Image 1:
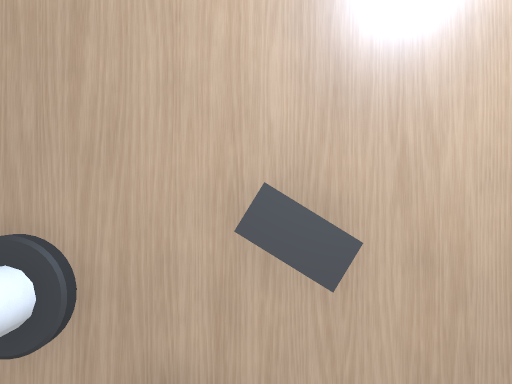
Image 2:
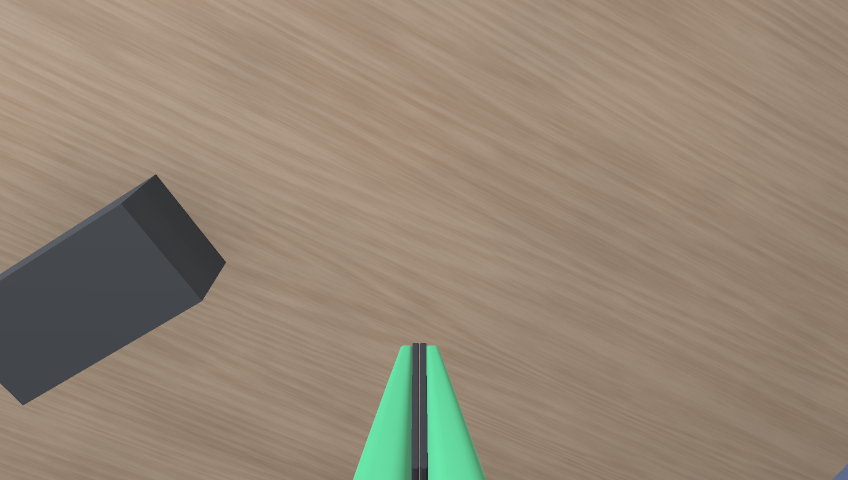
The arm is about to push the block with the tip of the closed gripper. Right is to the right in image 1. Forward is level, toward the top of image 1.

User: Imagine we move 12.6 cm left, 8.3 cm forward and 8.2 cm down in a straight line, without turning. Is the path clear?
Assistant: Yes.
